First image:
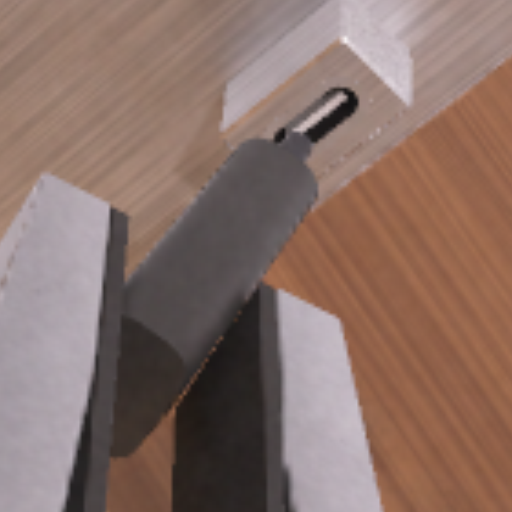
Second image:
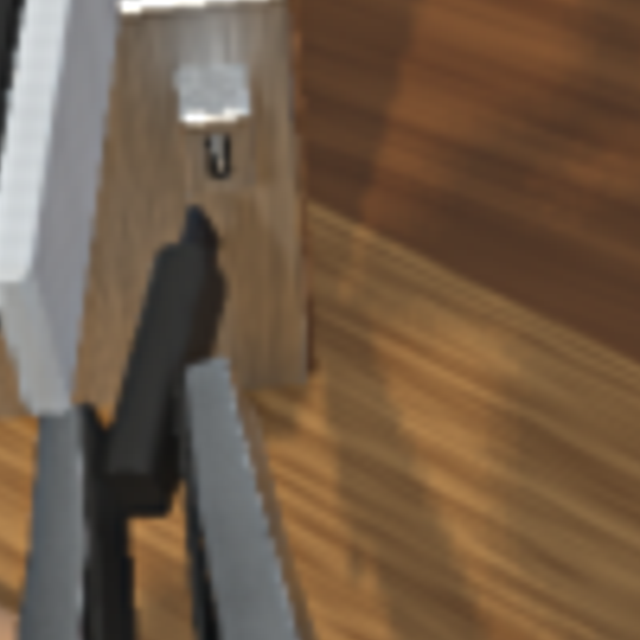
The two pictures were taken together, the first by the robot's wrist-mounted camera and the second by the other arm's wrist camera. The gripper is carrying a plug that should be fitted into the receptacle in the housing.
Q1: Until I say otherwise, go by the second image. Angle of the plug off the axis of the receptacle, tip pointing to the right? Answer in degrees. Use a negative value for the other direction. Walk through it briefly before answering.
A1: Tip at (204, 224)
30 mm back along its center line: (154, 420)
If it were straight, that would be at (223, 411)
The difference has a component of 69.4 px to the left
At about 8.38 px/mm, that's 69.4 / 8.38 = 8.3 mm
Its tail end leans asin(8.3 / 30) = 16° that way, so its tip points to the right
Answer: 16
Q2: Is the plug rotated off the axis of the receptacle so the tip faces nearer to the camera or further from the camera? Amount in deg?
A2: nearer, 3°
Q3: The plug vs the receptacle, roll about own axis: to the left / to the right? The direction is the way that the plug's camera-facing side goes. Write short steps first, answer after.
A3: Across its tip, its midline runs from (195, 225) to (213, 223)
Matched to the receptacle, that would run from (194, 223) to (213, 225)
So it's rolled about 16° to the left
Answer: left
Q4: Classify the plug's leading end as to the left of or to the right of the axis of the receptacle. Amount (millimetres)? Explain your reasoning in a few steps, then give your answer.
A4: Tip at (204, 224), receptacle at (219, 155)
Gap along the axis ≈ 10.7 mm
Pushed straight in, it lands at (198, 163)
Its miss has a component of 21.7 px to the left
Scale that way ≈ 7.65 px/mm
Offset = 21.7 / 7.65 = 2.8 mm
Answer: left, 2.8 mm
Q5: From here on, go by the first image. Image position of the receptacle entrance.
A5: (315, 122)
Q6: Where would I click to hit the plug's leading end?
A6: (280, 171)
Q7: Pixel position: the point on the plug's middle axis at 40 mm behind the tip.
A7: (119, 384)
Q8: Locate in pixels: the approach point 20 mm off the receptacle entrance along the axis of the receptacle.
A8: (310, 247)
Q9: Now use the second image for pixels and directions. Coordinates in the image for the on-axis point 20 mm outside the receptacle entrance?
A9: (231, 271)
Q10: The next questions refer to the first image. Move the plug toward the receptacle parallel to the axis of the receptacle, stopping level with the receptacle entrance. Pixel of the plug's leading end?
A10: (284, 108)
